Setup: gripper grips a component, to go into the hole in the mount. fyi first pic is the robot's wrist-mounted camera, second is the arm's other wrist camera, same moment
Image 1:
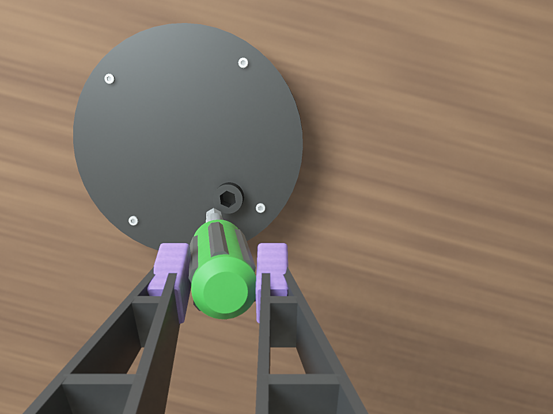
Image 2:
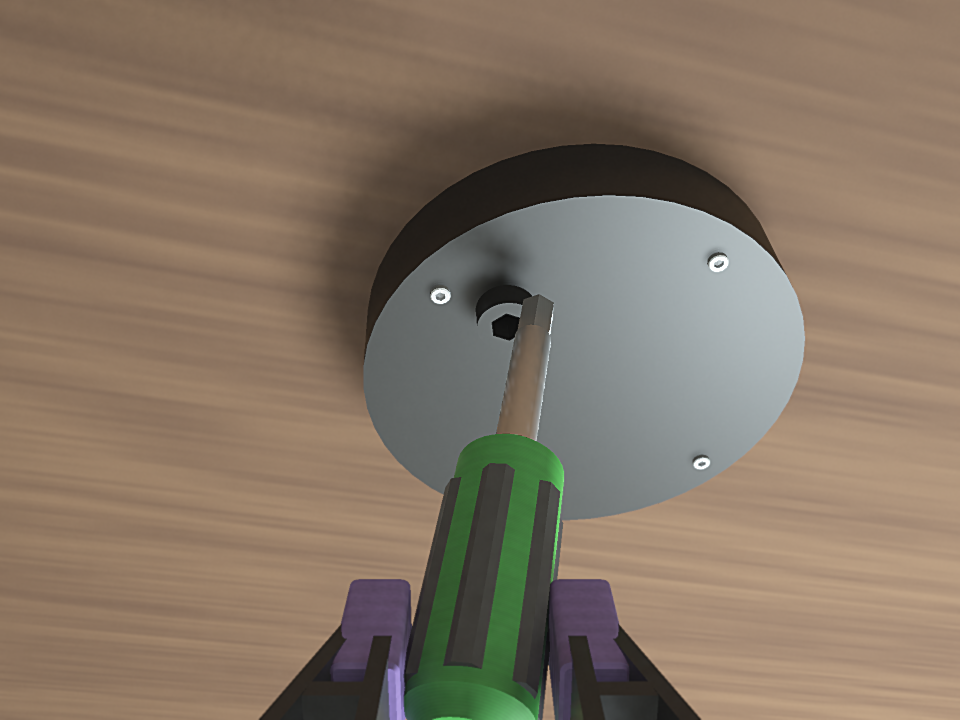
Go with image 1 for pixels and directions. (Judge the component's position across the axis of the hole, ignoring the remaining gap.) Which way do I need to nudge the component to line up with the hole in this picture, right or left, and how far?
Right, 5.7 mm

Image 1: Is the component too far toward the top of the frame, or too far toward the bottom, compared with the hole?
Too far toward the bottom

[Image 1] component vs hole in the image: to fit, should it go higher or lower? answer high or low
high

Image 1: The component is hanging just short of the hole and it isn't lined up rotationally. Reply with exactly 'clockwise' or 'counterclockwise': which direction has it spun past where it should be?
clockwise

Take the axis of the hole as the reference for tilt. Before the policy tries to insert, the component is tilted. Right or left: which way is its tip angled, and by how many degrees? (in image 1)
Left, 11 degrees

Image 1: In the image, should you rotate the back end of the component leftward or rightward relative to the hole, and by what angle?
Leftward, 11°

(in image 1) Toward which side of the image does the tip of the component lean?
Left
